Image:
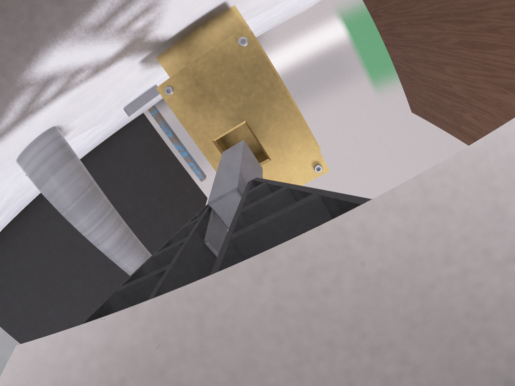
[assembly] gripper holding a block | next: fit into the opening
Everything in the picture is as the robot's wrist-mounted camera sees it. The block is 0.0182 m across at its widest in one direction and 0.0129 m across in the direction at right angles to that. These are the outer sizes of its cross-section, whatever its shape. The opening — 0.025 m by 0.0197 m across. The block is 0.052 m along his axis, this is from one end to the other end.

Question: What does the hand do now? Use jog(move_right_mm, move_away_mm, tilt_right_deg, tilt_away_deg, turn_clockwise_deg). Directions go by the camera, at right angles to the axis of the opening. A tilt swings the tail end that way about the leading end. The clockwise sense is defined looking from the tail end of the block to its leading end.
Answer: jog(-1.1, 0.9, 0, 0, 0)

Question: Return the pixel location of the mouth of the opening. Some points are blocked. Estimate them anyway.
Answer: x=241, y=150

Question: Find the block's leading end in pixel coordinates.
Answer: x=242, y=159

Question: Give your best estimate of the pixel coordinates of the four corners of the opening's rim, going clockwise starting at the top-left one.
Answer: x=215, y=141, x=244, y=123, x=268, y=159, x=239, y=175

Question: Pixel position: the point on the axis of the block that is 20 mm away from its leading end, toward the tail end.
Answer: x=240, y=176

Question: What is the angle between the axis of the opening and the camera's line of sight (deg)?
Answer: 21.0

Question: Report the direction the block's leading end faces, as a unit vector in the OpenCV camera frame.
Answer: [0.00, -0.49, 0.87]

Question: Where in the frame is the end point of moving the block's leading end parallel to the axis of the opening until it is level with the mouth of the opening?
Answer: x=244, y=149
